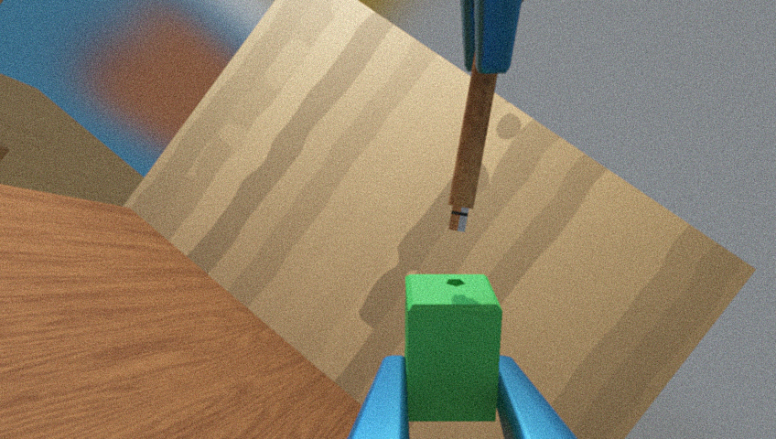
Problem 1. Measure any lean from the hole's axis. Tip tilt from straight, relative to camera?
15° toward the camera.
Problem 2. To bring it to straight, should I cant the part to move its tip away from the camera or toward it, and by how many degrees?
Tip away from the camera, 15°
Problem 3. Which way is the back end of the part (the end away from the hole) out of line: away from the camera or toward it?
Away from the camera
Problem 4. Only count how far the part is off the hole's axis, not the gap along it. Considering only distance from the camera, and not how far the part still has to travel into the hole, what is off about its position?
It is too far from the camera
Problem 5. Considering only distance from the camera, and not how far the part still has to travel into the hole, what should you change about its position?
Move it closer to the camera
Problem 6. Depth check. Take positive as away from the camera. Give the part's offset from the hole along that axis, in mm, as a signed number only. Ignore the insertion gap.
+2.3
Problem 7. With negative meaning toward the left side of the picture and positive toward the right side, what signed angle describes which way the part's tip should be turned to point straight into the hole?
+8°
